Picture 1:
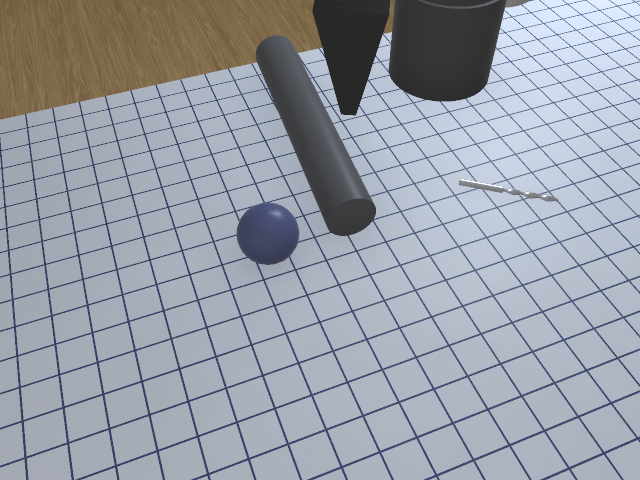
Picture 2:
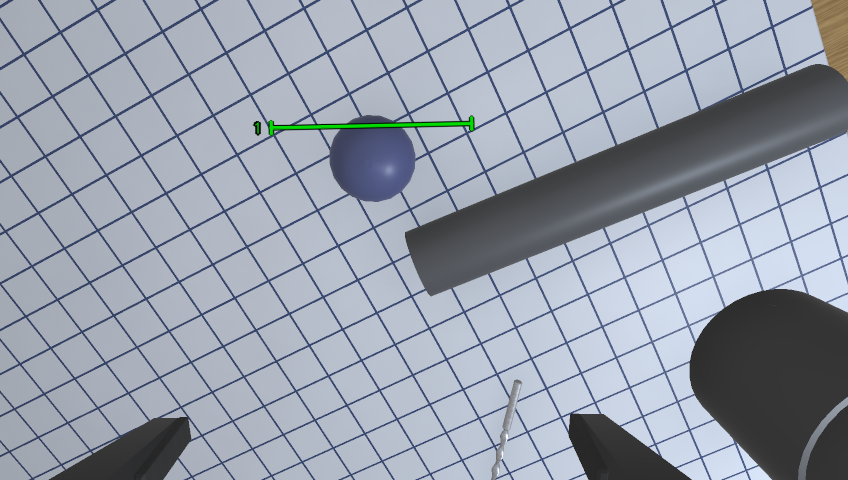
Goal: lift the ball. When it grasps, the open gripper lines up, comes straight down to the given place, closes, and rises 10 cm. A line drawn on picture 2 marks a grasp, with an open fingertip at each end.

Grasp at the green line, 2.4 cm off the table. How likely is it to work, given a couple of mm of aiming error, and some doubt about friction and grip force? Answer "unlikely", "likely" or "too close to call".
unlikely
